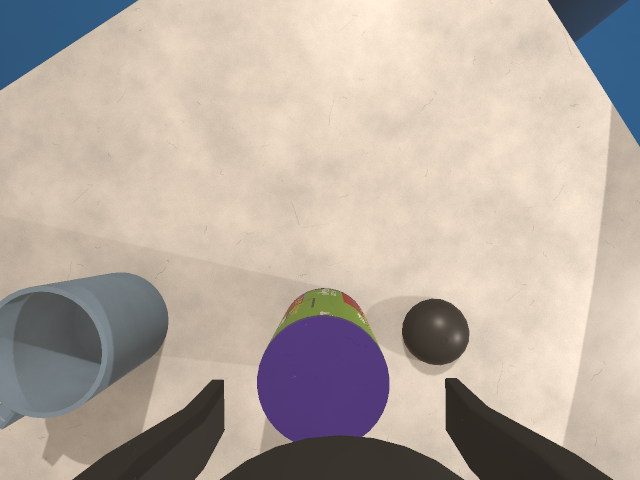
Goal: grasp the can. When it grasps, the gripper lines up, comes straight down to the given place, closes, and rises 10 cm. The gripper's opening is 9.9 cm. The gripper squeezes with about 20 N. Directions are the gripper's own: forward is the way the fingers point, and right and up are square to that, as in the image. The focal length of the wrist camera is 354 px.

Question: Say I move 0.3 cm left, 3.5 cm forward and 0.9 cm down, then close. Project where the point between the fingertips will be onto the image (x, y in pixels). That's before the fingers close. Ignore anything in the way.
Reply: [327, 390]

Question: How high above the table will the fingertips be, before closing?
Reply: 11.3 cm

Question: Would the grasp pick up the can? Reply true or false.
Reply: false

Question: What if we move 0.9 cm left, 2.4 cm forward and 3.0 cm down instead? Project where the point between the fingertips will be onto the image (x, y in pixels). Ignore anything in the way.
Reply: [317, 440]

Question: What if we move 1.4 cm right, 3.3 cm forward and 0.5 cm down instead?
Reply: [359, 385]

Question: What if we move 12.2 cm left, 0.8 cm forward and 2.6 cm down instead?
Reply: [78, 451]

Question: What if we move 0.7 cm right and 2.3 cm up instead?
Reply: [348, 352]

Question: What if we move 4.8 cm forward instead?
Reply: [332, 365]

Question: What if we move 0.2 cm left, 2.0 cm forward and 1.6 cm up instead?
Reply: [329, 354]

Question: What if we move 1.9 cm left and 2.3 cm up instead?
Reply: [290, 353]
